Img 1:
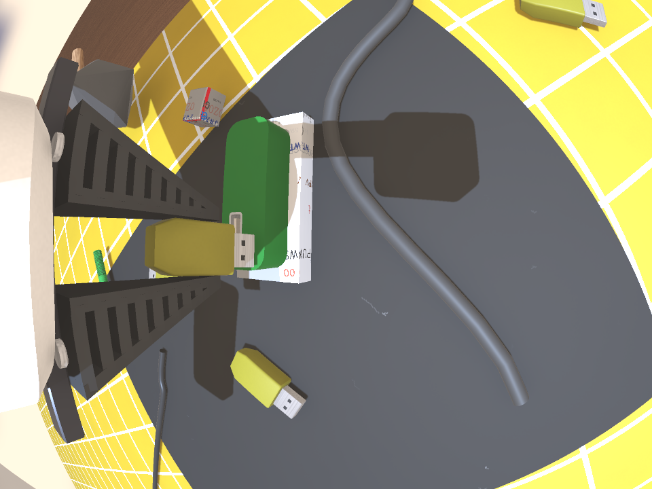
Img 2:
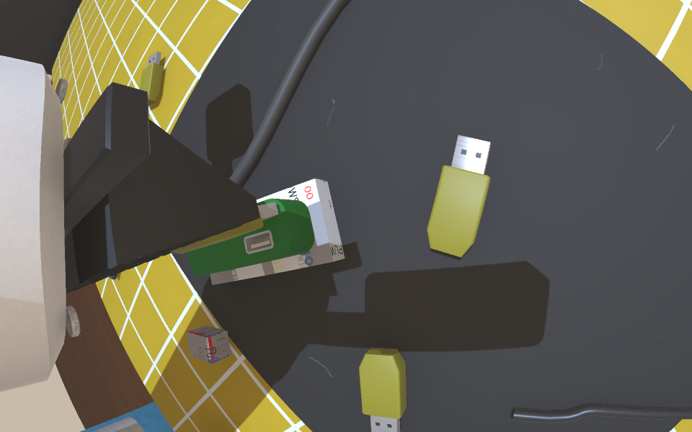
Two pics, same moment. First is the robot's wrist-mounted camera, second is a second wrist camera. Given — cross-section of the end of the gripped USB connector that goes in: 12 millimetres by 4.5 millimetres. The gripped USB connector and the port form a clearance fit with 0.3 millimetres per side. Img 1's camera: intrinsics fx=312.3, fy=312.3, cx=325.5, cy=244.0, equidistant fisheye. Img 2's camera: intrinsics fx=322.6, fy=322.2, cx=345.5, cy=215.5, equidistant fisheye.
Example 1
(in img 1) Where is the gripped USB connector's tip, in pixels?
(250, 251)
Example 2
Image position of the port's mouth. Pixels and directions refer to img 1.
(235, 230)
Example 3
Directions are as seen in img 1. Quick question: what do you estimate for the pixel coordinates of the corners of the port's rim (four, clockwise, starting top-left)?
(231, 214), (240, 214), (239, 246), (230, 245)
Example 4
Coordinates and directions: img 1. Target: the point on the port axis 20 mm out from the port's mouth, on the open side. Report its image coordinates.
(197, 228)
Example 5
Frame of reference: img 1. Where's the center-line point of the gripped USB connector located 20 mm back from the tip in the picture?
(206, 249)
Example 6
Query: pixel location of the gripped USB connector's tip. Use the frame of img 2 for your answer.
(265, 212)
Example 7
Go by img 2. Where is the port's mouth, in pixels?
(258, 242)
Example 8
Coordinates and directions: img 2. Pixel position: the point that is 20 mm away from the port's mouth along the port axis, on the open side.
(219, 246)
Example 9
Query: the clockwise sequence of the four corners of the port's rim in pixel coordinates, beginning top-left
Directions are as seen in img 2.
(245, 239), (269, 232), (272, 245), (247, 251)
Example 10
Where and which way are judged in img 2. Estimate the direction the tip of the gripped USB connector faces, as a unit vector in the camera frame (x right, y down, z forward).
[0.43, -0.16, 0.89]
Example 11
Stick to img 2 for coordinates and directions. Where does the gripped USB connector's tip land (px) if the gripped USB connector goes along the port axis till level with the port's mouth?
(268, 212)
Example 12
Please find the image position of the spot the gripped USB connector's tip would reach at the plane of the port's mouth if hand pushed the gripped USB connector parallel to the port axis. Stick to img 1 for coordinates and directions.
(253, 250)
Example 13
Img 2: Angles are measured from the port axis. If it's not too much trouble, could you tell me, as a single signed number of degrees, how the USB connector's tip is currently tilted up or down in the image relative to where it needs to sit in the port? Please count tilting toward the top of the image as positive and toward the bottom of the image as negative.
+9°
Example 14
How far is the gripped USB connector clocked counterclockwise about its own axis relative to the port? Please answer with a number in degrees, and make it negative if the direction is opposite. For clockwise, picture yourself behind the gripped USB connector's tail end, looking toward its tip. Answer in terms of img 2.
2
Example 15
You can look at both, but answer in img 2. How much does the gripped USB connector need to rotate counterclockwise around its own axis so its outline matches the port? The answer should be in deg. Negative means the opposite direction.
-2
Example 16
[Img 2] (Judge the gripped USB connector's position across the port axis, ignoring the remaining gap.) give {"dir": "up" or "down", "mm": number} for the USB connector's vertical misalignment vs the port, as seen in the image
{"dir": "up", "mm": 10.9}
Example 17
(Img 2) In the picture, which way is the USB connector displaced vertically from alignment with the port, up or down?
Up
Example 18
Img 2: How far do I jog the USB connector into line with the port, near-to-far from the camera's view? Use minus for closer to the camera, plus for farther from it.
+6.0 mm
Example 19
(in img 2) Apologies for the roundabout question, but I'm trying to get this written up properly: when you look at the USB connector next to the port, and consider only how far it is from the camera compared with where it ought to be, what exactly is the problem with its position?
It's too close to the camera
